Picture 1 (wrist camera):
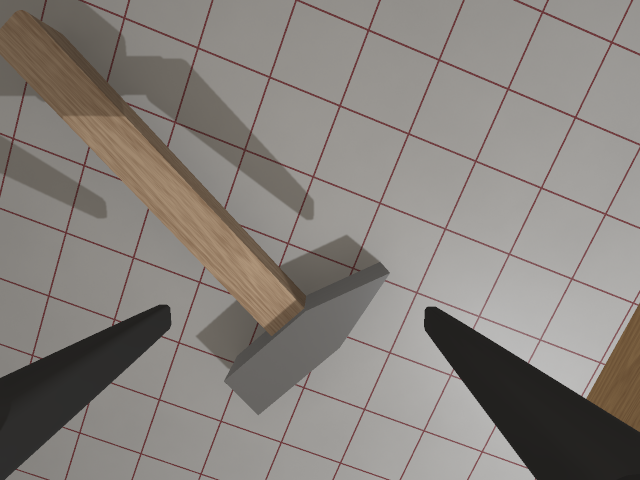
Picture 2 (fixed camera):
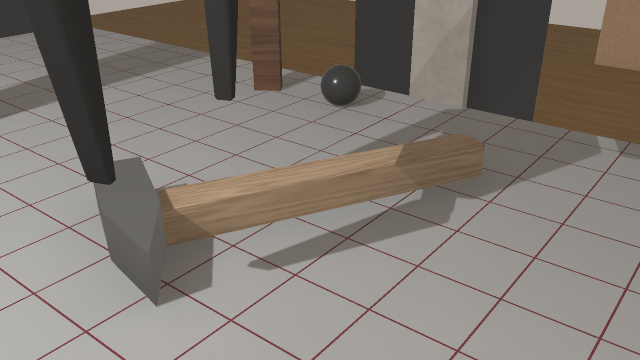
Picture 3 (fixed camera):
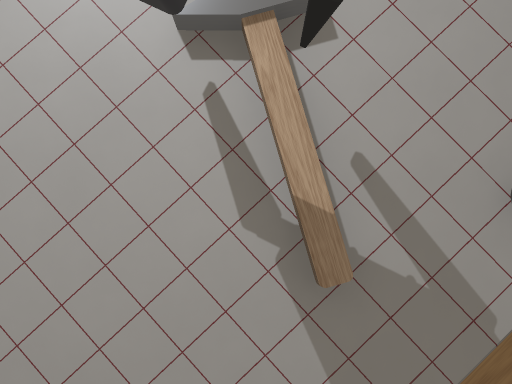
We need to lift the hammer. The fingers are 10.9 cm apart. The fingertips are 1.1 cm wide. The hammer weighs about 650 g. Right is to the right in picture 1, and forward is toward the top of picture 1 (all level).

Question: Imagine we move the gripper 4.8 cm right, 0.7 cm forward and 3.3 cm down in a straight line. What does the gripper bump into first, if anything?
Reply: Nothing
